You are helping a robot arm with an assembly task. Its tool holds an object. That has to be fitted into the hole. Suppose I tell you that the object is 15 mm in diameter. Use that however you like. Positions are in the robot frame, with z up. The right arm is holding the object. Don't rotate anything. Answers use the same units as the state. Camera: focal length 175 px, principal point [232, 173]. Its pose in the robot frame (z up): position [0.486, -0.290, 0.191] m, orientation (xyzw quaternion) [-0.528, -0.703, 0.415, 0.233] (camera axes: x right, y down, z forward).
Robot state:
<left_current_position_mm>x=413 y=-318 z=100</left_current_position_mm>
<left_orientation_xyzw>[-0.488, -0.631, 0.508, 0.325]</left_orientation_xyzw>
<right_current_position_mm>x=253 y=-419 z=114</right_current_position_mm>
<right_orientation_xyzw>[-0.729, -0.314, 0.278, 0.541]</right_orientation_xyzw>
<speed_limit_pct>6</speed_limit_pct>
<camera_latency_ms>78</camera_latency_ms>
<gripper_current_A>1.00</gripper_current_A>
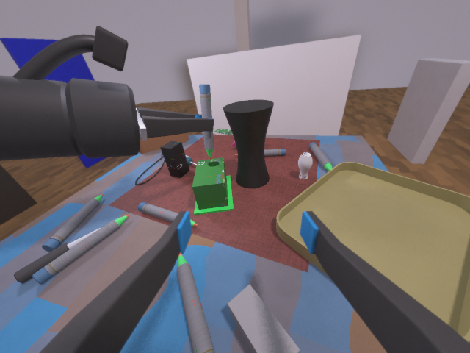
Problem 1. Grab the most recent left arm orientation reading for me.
[-0.488, -0.631, 0.508, 0.325]
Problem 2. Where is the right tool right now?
x=253 y=-419 z=114
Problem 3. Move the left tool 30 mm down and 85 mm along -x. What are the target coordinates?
x=328 y=-318 z=70
